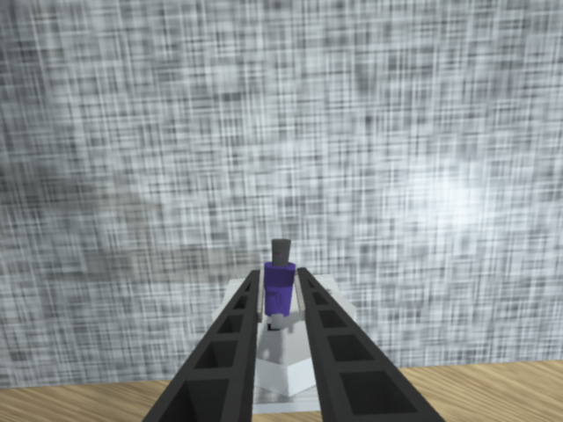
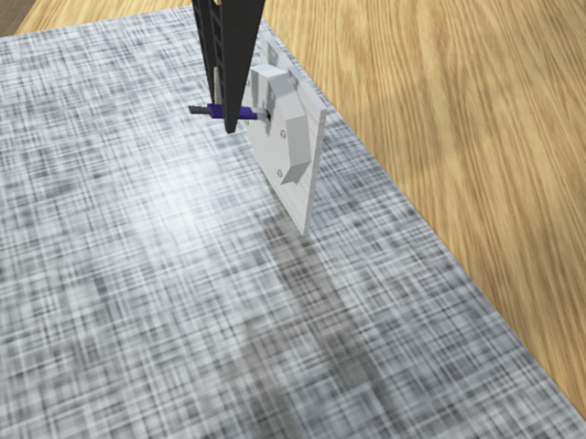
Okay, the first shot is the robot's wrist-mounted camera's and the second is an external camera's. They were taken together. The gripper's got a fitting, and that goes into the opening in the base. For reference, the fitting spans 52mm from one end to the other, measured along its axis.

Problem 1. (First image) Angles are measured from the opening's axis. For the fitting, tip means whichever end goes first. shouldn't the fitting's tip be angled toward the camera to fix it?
yes
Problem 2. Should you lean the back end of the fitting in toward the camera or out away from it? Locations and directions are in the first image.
away
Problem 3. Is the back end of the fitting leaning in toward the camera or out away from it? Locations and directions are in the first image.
toward
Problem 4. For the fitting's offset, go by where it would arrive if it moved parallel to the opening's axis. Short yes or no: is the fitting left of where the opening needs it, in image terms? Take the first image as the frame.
No
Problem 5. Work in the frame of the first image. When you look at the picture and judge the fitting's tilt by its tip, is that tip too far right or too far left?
The tip is too far left.
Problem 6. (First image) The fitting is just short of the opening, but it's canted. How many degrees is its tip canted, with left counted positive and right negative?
+5°
